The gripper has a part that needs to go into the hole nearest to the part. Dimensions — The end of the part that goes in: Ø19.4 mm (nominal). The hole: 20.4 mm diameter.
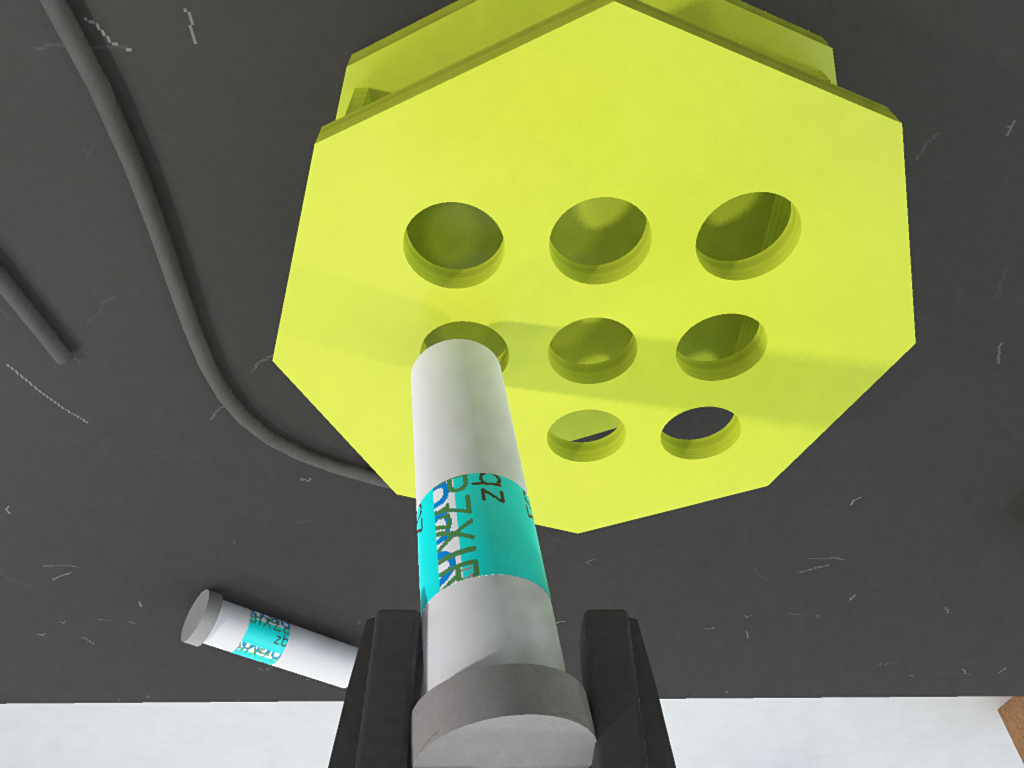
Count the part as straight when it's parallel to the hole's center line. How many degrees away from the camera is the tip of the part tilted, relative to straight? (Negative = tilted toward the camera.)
8°

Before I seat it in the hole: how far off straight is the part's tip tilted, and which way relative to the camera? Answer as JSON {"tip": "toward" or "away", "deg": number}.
{"tip": "away", "deg": 8}

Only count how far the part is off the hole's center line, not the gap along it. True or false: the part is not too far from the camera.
True

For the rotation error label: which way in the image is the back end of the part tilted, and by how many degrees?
Right, 7°

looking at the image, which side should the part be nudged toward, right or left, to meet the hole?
right

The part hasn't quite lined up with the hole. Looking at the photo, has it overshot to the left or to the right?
It has overshot to the left.
